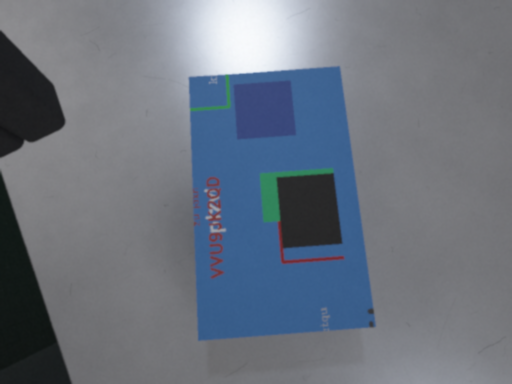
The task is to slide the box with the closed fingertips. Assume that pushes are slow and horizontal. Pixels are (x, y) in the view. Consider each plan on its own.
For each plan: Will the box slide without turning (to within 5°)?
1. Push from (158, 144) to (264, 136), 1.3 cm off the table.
No
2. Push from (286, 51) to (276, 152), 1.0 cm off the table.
Yes
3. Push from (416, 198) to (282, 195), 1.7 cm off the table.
Yes
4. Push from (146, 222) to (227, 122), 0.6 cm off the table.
No
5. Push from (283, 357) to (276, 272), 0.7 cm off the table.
Yes
